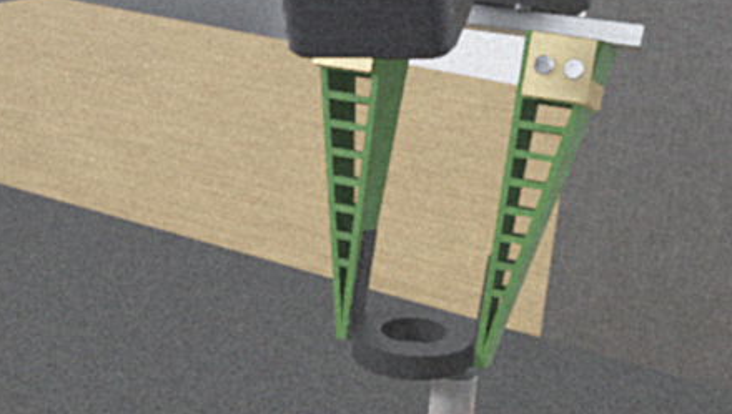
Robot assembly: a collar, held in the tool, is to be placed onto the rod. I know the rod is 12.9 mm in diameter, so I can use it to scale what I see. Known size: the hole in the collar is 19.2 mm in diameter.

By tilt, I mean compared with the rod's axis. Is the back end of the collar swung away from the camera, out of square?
Yes
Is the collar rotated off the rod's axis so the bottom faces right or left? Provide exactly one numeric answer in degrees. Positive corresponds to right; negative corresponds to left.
1
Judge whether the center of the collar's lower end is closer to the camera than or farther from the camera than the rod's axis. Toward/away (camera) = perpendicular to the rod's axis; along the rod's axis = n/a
farther
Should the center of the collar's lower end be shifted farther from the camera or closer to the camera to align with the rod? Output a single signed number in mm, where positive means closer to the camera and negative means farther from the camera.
4.2
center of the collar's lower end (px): (412, 354)
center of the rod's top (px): (455, 370)
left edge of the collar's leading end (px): (351, 349)
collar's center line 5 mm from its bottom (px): (413, 339)
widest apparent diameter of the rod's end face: 45 px
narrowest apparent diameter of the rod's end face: 21 px
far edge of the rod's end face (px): (456, 360)
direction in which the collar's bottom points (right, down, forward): [-0.05, 0.92, 0.38]
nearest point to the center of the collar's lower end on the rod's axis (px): (455, 365)
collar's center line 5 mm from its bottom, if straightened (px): (413, 339)
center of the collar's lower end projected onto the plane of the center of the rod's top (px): (411, 359)
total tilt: 3°
